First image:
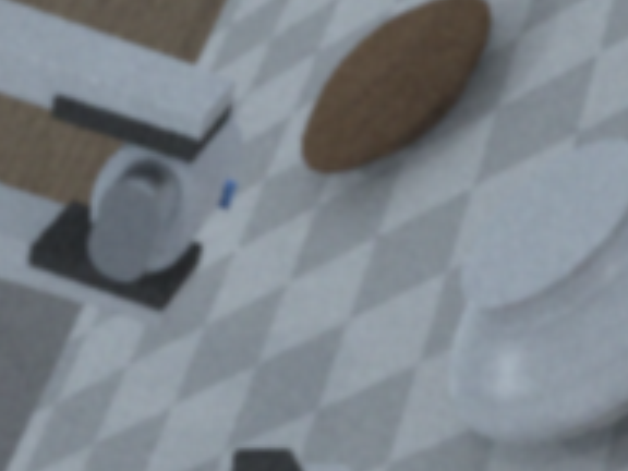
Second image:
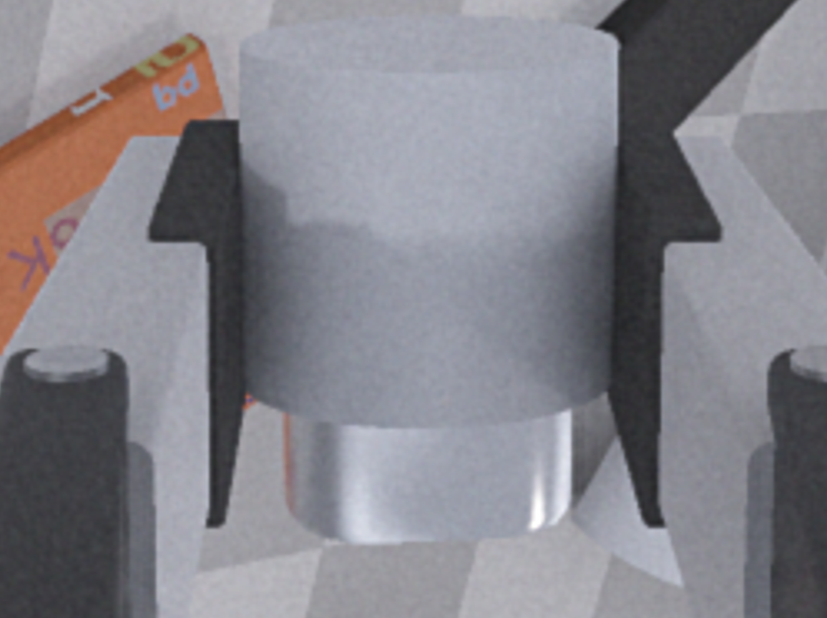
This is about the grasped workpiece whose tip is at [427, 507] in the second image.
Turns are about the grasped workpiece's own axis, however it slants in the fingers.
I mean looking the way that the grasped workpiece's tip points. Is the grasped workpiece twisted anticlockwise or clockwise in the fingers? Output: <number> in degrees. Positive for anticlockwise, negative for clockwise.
+5
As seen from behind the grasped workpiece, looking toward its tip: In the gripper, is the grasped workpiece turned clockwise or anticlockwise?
Anticlockwise
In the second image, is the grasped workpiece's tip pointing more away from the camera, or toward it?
Away
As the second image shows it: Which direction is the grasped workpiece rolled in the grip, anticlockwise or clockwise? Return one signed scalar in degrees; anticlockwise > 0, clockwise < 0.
+5
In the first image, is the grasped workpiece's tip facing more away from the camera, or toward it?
Toward
